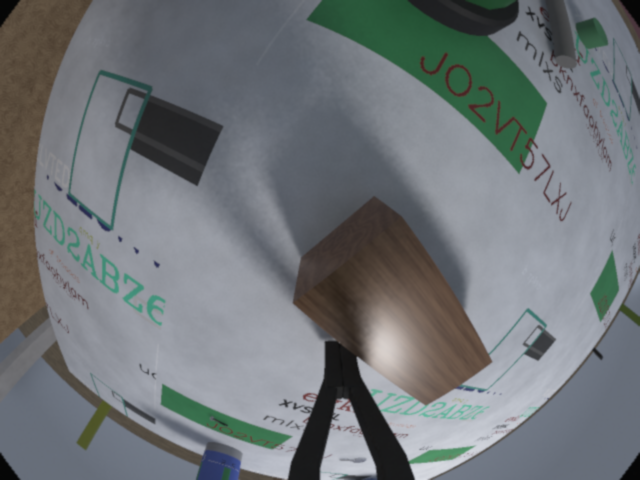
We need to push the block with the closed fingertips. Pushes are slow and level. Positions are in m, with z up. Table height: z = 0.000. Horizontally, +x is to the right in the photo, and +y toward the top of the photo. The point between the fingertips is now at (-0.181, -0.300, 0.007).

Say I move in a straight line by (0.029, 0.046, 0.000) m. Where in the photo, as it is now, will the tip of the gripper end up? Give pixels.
(393, 287)

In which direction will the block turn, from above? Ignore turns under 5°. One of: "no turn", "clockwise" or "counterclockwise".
clockwise

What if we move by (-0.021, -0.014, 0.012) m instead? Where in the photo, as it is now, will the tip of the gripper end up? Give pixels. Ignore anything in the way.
(306, 374)

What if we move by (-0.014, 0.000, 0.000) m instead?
(317, 347)
